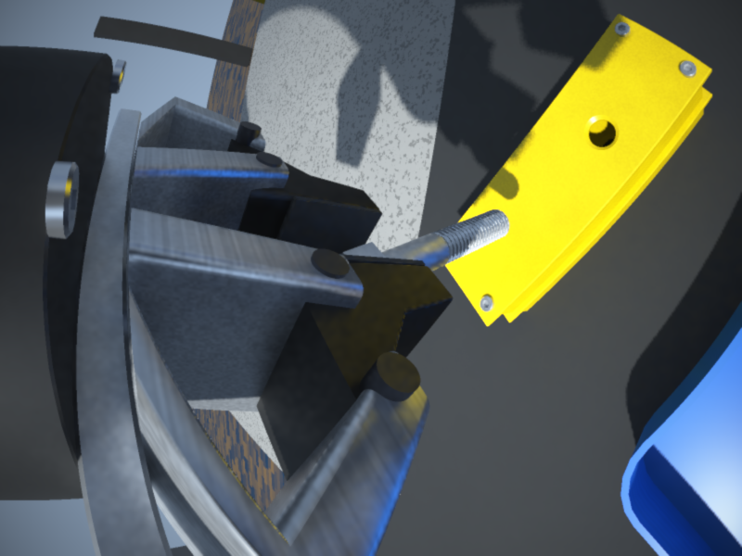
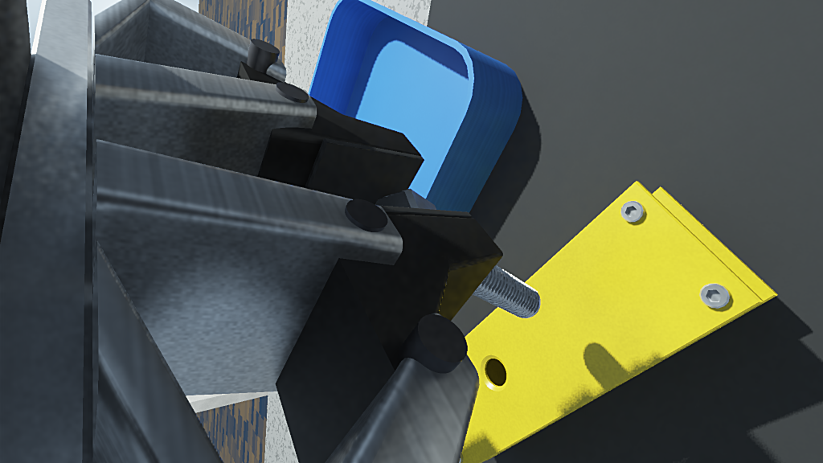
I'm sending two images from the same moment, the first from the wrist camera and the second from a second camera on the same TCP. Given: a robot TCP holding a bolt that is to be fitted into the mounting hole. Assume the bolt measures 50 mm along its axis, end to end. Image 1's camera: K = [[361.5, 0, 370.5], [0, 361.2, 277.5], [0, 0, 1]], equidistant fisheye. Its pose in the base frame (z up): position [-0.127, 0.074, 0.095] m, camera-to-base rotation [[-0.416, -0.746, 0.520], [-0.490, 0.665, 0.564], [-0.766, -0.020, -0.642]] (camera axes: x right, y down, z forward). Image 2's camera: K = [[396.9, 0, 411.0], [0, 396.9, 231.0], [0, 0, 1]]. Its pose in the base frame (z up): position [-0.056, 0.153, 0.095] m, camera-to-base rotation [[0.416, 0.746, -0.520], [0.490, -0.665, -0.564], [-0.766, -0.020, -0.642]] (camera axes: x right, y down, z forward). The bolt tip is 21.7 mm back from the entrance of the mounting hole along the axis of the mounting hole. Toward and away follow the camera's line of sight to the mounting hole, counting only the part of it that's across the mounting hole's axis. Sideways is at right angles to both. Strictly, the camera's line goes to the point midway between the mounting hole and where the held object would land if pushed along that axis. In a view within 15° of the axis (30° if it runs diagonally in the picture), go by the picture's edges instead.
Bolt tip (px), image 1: (498, 222)
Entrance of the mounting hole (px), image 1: (601, 132)
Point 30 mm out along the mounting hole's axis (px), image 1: (567, 88)
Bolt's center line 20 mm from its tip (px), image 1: (451, 243)
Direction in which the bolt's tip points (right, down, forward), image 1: [0.78, -0.34, 0.53]
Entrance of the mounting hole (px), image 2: (493, 373)
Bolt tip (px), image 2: (526, 303)
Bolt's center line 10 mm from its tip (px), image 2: (506, 292)
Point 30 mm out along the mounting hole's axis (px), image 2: (427, 395)
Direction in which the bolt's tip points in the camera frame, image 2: [0.65, 0.37, 0.66]
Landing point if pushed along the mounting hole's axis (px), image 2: (571, 295)
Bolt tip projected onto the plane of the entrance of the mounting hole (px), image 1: (531, 232)
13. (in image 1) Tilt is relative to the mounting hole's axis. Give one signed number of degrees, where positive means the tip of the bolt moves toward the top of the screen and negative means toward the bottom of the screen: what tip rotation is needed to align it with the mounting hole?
-19
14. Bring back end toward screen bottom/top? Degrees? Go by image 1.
Toward screen top, 19°
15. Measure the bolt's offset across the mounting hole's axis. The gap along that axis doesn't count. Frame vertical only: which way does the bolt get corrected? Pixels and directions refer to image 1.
Toward the top
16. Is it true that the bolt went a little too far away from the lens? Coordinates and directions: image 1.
Yes
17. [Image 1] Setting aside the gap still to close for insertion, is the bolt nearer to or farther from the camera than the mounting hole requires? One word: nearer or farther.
farther
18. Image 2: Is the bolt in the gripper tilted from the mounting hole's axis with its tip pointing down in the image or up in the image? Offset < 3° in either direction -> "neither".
Down
